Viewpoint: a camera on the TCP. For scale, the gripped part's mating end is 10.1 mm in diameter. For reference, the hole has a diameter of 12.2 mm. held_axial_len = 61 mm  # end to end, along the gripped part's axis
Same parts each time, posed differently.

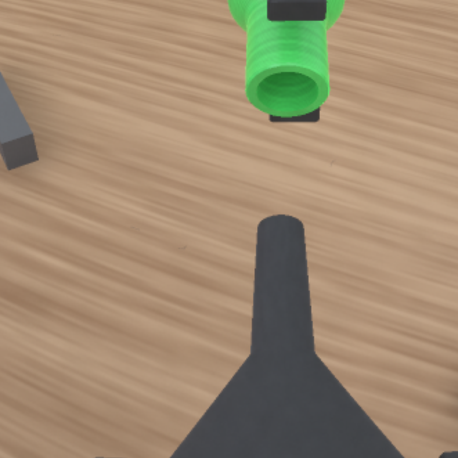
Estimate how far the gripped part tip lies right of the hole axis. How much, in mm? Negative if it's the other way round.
-1.7

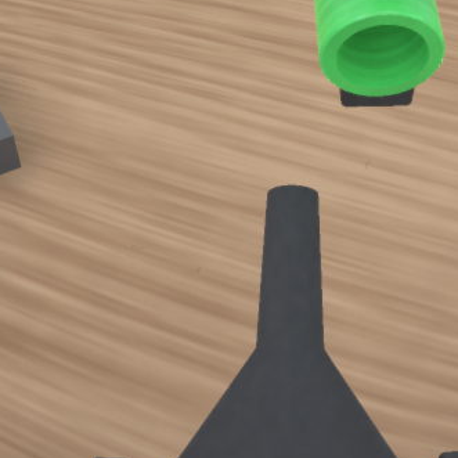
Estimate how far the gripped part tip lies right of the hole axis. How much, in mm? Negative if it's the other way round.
-14.4
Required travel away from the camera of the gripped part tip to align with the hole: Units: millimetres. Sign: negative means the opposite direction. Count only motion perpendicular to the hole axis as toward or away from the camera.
-27.7

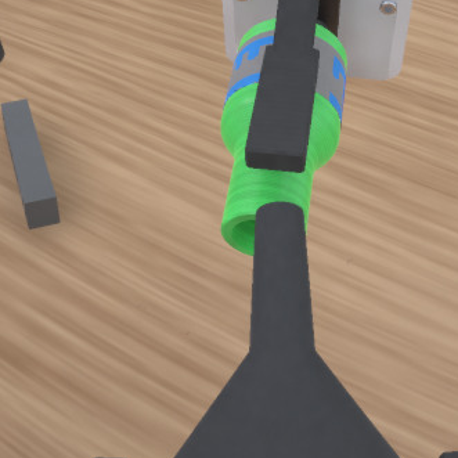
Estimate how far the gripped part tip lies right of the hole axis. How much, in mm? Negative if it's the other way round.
2.4
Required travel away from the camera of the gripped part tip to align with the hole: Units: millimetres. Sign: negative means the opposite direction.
19.2
